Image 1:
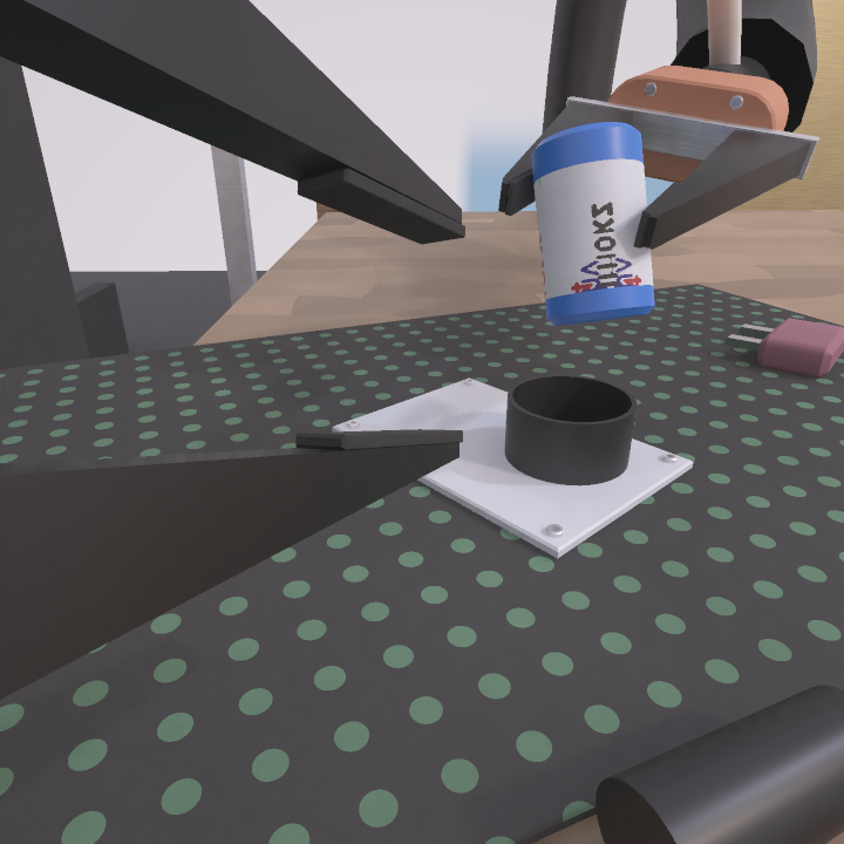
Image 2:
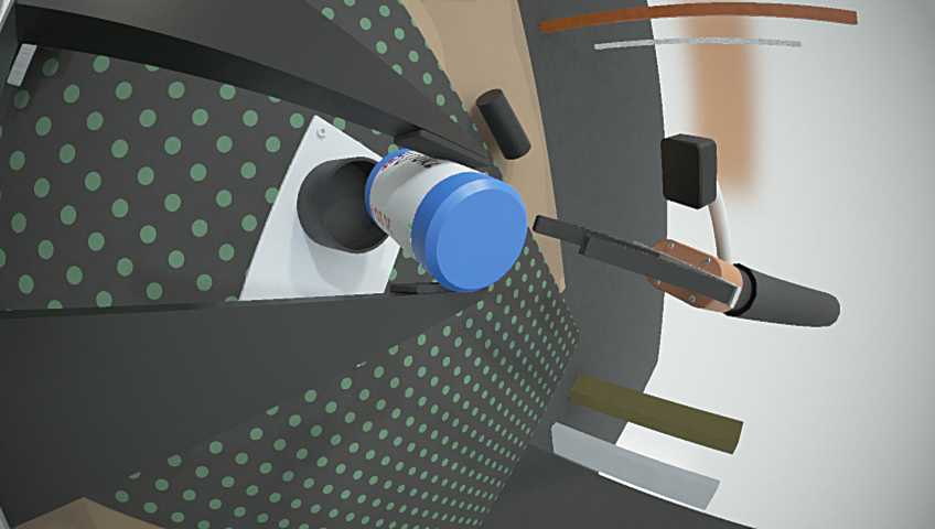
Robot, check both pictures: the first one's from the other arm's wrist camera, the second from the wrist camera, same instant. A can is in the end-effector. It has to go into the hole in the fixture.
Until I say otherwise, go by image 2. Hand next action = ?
Swing the can's rear end 14 deg toward the top of the picture and 15 deg further from the camera, pivoting on its leading end. Move the can 0.64 cm toward the bottom of the picture. Then push it straight in.
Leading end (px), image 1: [600, 319]
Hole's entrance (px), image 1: [571, 397]
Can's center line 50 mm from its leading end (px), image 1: [585, 146]
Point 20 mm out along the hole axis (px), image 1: [577, 337]
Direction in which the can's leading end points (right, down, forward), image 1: [0.11, 0.99, 0.10]
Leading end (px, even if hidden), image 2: [404, 190]
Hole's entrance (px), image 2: [361, 205]
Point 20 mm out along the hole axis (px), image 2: [390, 207]
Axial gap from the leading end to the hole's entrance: 2.64 cm
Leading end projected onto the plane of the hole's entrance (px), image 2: [363, 189]
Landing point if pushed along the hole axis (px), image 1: [590, 401]

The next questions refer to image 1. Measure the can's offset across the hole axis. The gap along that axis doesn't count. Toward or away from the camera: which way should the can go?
Away from the camera

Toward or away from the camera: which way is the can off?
Toward the camera
